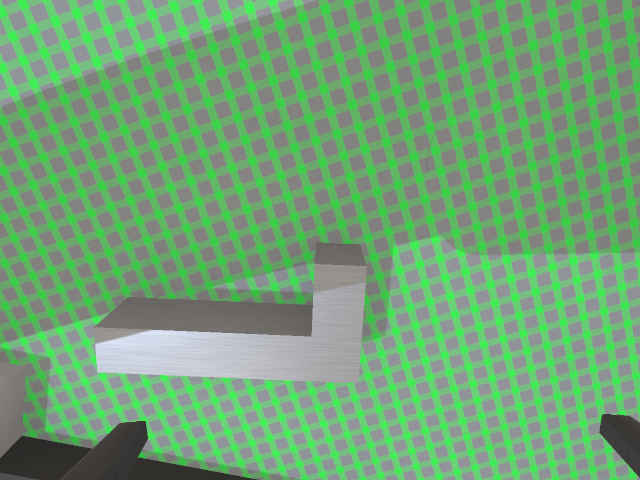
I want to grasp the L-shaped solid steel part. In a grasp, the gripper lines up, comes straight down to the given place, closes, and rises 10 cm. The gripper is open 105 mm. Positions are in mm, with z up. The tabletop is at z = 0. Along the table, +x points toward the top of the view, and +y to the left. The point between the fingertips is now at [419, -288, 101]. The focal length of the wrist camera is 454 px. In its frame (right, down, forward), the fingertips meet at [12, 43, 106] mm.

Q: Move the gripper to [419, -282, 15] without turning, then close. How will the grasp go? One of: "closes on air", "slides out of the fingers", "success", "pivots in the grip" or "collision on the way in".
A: success

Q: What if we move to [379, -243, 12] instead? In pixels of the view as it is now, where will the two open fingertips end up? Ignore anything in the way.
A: [132, 375] and [366, 371]

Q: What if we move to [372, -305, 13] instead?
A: [269, 392] and [505, 388]

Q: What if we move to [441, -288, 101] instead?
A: [138, 342] and [614, 334]

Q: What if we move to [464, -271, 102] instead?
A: [45, 242] and [552, 232]

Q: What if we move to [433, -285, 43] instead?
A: [198, 286] and [498, 281]
